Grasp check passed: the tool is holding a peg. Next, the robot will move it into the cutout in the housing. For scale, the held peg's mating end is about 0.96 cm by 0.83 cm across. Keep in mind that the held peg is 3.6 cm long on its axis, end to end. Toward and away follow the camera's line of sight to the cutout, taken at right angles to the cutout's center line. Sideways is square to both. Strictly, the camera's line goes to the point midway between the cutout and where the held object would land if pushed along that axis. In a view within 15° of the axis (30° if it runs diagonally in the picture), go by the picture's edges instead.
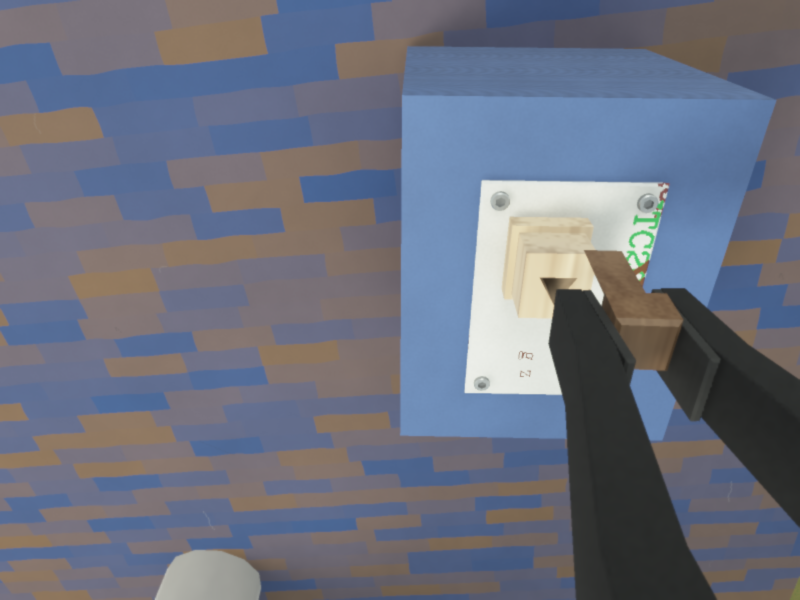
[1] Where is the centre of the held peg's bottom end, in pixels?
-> [600, 259]
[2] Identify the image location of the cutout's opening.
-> [556, 287]
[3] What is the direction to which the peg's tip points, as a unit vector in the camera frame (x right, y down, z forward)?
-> [0.06, -0.53, 0.85]
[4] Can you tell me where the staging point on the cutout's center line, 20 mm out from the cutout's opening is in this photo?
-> [574, 328]
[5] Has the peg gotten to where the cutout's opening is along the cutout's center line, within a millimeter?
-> no
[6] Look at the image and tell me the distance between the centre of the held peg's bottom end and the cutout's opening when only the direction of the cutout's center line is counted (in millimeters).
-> 5.3 mm
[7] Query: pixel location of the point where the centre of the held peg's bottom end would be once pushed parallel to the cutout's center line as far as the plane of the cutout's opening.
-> [594, 250]
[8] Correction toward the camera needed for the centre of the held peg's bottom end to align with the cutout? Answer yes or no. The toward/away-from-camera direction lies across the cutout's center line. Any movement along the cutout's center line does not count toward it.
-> no
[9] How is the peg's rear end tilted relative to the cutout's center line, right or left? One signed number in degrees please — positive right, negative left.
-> -2.8
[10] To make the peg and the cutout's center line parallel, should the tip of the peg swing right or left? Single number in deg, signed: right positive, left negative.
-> -2.8
